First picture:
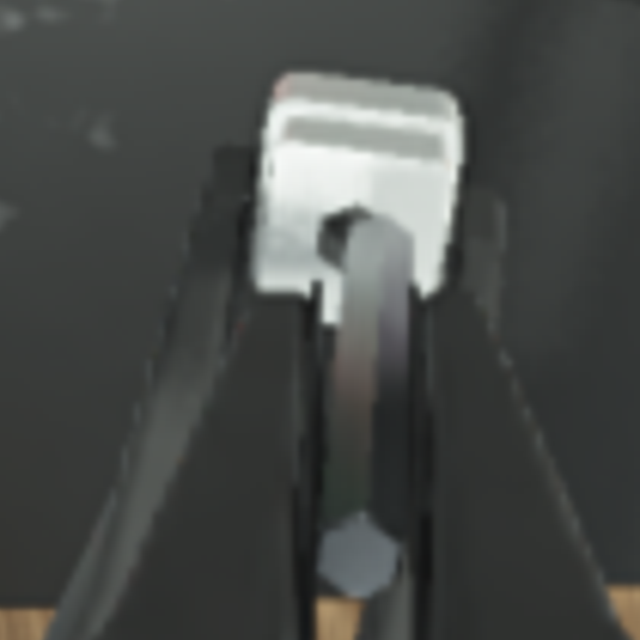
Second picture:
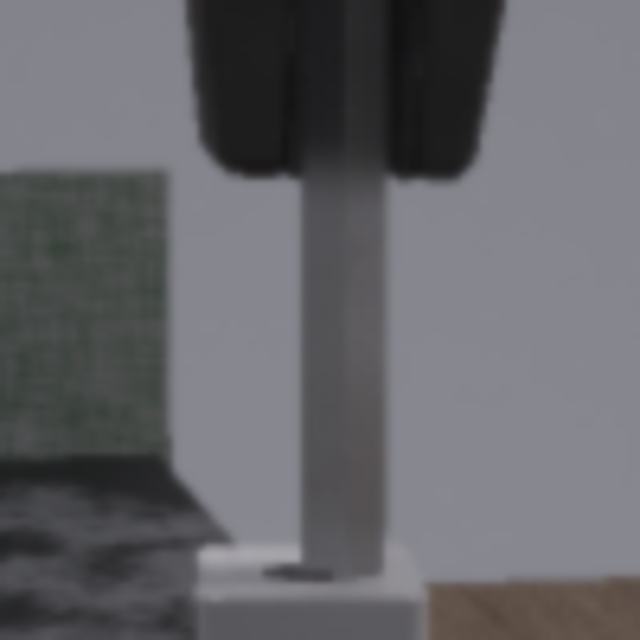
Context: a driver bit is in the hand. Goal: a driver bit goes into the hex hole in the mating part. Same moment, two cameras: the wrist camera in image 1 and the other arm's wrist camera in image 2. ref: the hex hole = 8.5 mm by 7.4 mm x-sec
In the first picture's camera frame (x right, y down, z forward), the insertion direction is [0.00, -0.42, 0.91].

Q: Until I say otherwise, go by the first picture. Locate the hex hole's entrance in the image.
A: (352, 240)

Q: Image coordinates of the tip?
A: (379, 245)

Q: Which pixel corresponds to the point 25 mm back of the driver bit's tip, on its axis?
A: (372, 344)

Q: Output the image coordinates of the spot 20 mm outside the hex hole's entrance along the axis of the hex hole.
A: (348, 310)

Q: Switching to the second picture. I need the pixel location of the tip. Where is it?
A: (343, 569)

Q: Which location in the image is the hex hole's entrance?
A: (308, 572)

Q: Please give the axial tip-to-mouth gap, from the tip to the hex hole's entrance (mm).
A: 0.3 mm

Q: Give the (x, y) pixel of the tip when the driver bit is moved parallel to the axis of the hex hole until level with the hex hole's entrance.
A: (343, 572)

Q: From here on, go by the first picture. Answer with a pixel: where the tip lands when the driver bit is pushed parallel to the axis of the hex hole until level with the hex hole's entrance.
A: (379, 244)

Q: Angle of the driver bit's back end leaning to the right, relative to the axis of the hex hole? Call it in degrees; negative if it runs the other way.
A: -1

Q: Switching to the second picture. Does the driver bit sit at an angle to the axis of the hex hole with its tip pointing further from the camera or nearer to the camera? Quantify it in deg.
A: further, 2°
